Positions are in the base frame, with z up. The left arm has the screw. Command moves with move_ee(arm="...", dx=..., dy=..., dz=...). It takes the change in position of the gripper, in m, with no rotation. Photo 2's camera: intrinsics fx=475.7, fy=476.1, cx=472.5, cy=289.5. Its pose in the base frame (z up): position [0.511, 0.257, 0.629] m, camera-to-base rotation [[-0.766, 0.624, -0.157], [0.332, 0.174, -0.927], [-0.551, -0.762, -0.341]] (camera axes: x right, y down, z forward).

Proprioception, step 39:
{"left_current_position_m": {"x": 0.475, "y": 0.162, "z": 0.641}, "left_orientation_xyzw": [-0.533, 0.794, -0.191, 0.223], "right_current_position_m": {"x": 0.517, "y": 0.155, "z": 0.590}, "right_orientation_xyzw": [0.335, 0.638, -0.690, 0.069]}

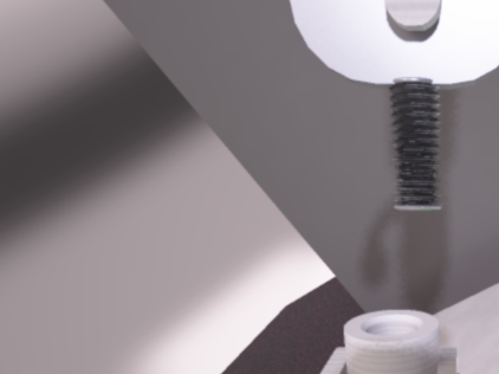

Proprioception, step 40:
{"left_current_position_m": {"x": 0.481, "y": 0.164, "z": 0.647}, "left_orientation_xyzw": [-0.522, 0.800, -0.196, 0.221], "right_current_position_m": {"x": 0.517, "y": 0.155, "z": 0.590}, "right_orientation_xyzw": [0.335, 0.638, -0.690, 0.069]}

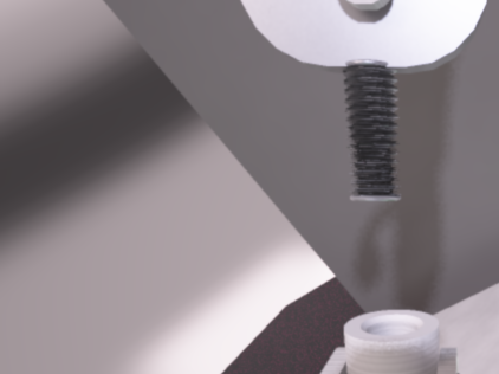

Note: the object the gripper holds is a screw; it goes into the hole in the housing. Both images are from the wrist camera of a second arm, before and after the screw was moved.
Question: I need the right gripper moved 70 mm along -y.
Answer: move_ee(arm="right", dx=0.000, dy=-0.070, dz=0.000)
